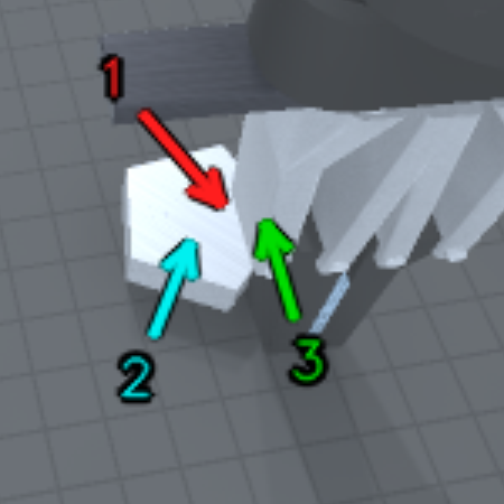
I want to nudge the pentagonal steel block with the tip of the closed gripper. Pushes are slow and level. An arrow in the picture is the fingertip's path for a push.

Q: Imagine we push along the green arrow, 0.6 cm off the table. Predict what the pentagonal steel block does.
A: It slides, and turns counterclockwise by about 30° (seen from above).
